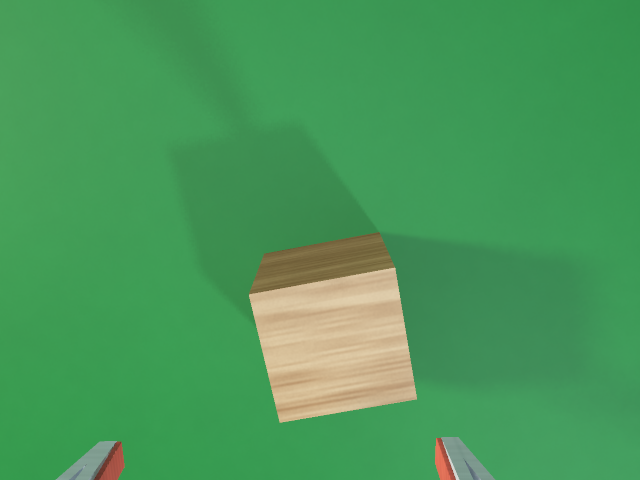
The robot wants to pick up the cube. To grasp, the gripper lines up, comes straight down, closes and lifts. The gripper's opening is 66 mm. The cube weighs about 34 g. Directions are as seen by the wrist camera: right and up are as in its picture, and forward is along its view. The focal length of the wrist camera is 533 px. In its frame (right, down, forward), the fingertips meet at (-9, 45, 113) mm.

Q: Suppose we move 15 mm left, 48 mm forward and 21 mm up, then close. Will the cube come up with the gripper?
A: No.

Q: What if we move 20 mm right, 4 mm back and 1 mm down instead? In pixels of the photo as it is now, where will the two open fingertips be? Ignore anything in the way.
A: (212, 468) and (535, 464)

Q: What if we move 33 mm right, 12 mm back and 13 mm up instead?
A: (273, 410) and (623, 405)

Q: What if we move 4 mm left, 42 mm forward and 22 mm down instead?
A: (161, 472) and (388, 469)

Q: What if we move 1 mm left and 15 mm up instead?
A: (120, 383) and (432, 379)

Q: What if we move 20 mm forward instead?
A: (153, 420) and (417, 417)

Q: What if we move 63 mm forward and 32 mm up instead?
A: (194, 281) and (393, 278)
